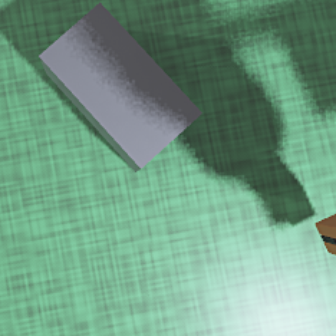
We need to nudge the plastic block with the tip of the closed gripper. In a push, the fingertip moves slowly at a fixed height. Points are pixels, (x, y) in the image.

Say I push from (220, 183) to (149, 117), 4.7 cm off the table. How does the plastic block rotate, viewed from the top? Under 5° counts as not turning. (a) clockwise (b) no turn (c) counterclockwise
b
